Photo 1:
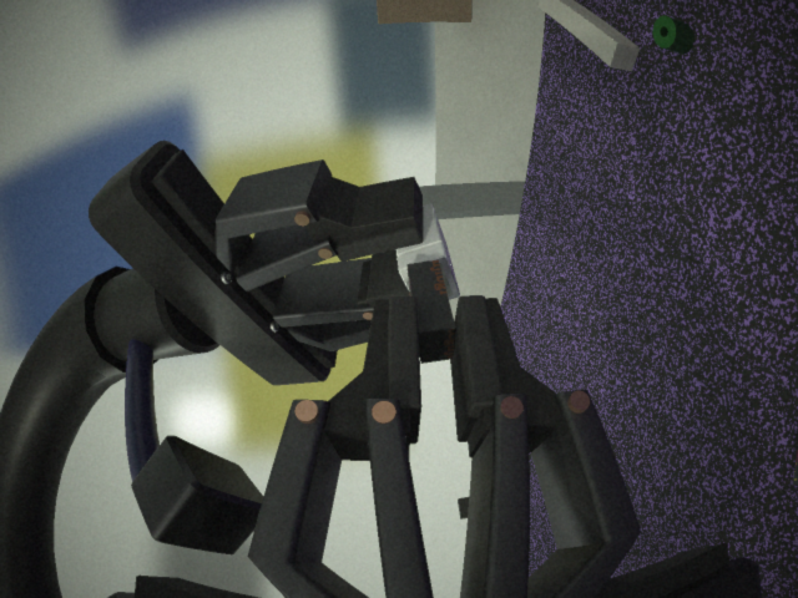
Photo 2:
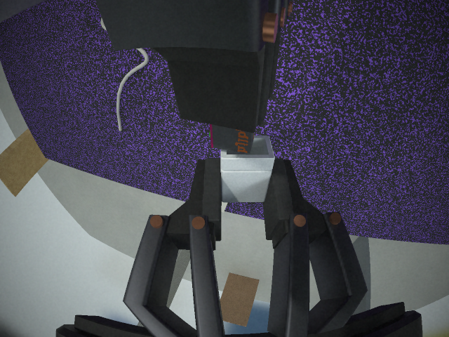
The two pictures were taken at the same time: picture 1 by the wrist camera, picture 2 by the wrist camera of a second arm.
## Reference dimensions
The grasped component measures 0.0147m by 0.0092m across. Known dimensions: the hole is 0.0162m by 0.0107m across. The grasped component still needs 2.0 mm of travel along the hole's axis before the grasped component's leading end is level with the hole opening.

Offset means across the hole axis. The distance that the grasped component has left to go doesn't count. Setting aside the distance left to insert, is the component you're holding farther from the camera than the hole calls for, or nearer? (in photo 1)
Nearer
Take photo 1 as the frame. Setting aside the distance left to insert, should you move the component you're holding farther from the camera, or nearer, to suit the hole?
Farther
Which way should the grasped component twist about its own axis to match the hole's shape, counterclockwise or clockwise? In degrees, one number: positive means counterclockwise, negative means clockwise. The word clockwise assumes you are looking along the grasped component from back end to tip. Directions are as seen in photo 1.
15
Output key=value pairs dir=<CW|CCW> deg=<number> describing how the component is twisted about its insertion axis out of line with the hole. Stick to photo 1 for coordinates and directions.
dir=CW deg=15
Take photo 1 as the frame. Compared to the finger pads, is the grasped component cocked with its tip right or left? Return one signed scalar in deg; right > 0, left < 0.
-5
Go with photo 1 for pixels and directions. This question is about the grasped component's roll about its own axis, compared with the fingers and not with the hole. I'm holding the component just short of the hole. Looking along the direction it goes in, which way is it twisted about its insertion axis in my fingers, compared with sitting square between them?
Counterclockwise
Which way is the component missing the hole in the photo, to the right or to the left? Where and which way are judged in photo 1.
It's missing it to the left.
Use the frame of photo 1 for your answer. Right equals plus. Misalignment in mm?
-2.1 mm
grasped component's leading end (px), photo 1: [423, 279]
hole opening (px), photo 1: [431, 284]
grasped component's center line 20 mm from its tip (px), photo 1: [434, 332]
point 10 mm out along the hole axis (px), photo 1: [436, 309]
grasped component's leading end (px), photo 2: [233, 143]
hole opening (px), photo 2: [246, 145]
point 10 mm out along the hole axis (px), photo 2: [248, 124]
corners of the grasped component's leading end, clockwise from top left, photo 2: [218, 134], [253, 139], [249, 154], [211, 148]
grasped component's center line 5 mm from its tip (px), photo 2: [233, 132]
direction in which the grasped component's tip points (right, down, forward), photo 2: [0.01, 0.72, 0.69]
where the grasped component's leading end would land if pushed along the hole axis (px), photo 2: [232, 147]
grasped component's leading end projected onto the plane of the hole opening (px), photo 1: [422, 274]
